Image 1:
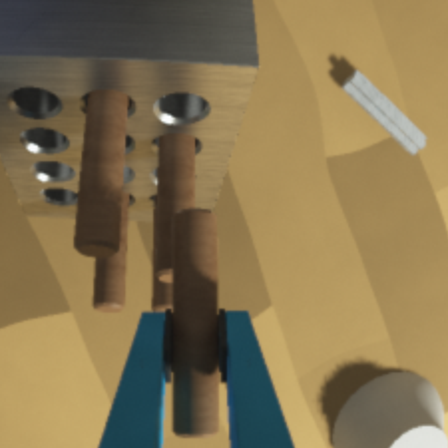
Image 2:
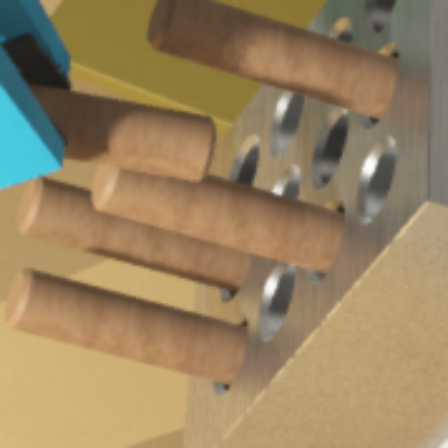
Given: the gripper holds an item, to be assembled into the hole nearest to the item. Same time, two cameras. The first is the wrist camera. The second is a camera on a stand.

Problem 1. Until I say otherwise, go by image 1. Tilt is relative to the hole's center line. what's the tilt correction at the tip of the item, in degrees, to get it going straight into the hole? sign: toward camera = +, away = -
-9°
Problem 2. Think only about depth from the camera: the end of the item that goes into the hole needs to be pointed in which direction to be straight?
Away from the camera
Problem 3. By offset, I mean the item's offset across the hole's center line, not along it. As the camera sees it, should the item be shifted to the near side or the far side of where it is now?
the near side
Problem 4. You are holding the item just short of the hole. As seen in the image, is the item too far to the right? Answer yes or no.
Yes
